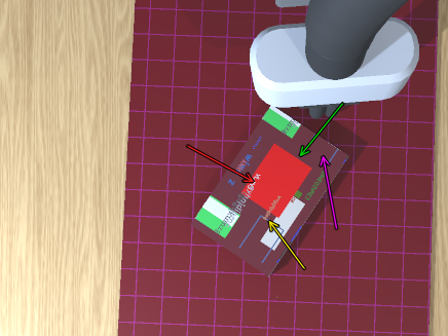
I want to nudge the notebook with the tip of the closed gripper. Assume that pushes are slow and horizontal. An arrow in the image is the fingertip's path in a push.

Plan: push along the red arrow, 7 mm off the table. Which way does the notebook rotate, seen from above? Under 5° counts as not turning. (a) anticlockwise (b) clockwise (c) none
c
